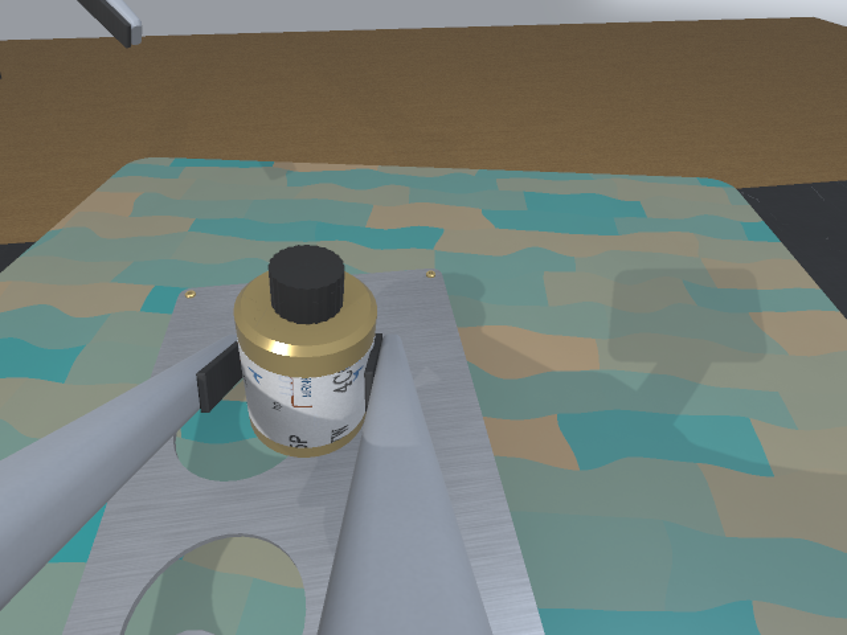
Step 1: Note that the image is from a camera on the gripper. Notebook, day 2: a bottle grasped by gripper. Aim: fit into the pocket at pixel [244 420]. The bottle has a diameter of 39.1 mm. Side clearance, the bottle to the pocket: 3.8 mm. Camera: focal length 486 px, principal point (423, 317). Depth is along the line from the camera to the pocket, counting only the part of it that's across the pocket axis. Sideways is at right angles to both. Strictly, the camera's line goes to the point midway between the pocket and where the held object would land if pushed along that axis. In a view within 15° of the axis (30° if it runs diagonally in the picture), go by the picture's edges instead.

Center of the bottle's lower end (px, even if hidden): (309, 410)
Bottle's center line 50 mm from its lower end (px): (307, 301)
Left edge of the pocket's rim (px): (173, 445)
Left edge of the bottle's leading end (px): (257, 425)
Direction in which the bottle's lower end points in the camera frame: [-0.15, 0.74, 0.66]
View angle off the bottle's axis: 36.9°
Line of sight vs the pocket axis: 39.6°
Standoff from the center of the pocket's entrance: 5.6 mm
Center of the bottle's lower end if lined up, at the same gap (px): (240, 410)
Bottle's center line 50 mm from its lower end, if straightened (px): (282, 301)
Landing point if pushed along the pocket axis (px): (311, 420)
